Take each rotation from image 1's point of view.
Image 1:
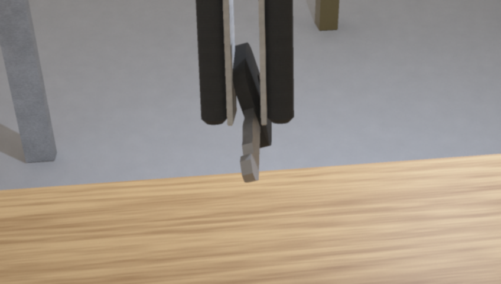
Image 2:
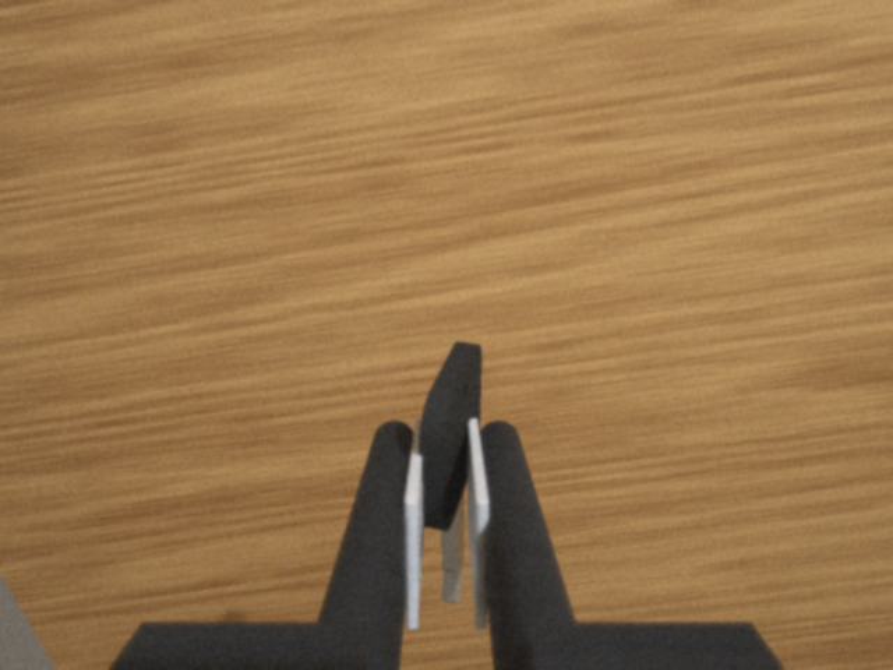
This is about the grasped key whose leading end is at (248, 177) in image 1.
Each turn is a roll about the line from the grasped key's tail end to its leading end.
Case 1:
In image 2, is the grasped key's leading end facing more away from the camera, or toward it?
away

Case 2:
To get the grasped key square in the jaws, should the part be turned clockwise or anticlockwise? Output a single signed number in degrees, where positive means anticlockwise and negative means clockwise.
-15

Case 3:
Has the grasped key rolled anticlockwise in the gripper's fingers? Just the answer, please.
yes
